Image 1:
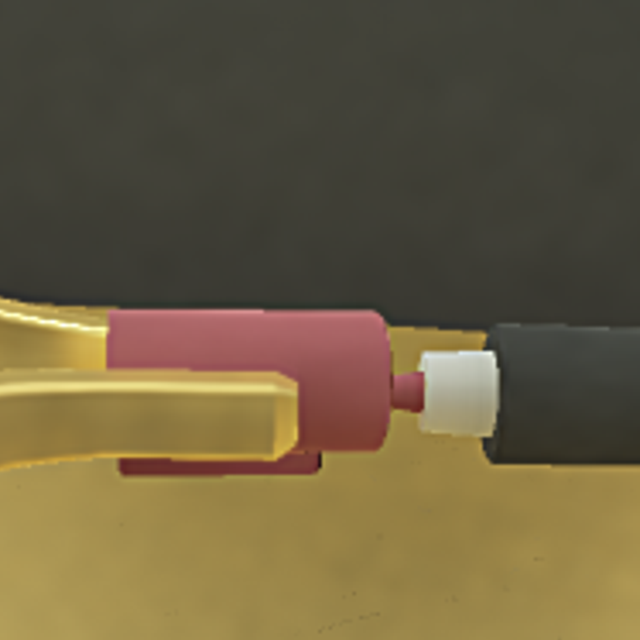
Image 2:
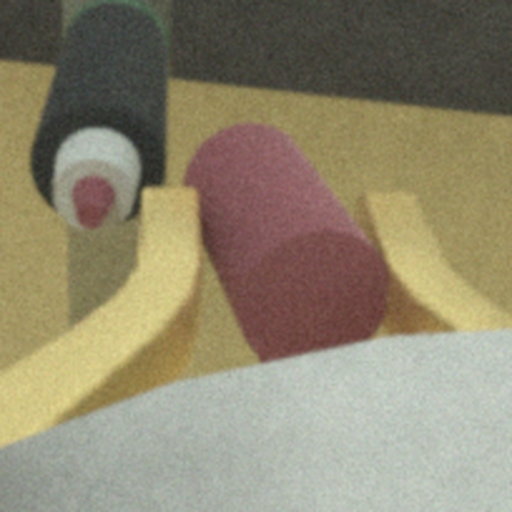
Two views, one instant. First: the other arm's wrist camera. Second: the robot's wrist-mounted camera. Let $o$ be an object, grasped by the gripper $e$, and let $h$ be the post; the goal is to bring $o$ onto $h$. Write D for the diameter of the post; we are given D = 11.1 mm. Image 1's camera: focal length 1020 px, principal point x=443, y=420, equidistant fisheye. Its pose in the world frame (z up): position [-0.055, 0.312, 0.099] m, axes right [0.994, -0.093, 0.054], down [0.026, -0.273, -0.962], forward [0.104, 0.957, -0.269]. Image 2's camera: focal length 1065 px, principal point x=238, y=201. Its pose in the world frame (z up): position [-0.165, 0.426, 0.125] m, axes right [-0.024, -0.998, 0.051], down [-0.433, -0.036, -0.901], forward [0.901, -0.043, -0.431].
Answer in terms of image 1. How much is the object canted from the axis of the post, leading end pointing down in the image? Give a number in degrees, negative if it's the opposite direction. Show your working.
Leading end at x=375, y=382
10 mm back along its center line: x=284, y=382
If it were straight, that would be at x=283, y=380
The difference has a component of 1.9 px down in the image
At about 9.4 px/mm, that's 1.9 / 9.4 = 0.2 mm
Its back end leans asin(0.2 / 10) = 1° that way, so its leading end points up in the image
=> -1
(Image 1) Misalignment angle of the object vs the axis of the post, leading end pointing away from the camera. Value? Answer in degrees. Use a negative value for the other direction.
+10
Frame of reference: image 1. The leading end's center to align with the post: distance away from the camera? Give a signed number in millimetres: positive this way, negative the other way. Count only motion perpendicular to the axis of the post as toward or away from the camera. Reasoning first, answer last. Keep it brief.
Image 1: leading end at x=375, y=382, post at x=376, y=391
Image 2: leading end at x=245, y=182, post at x=90, y=216
Let g be the gap along the axis, d the offset away from image 1's camera, and s the offset downward in image 1
s ≈ -1.1 mm
In image 1 it looks 0.1 mm out along the axis: 1.0 g + 0.07 d = 0.1
In image 2 it looks 17.3 mm across the axis (right is positive): -0.92 d + 0.38 s = 17.3
Solving: g = 1.4 mm, d = -19.3 mm
=> +19.3
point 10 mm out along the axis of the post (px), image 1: x=297, y=390
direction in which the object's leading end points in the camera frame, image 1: [0.95, -0.01, 0.30]
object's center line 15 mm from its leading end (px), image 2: x=278, y=238
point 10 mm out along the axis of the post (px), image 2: x=84, y=256
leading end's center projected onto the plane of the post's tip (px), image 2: x=244, y=177
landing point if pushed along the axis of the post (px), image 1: x=388, y=382
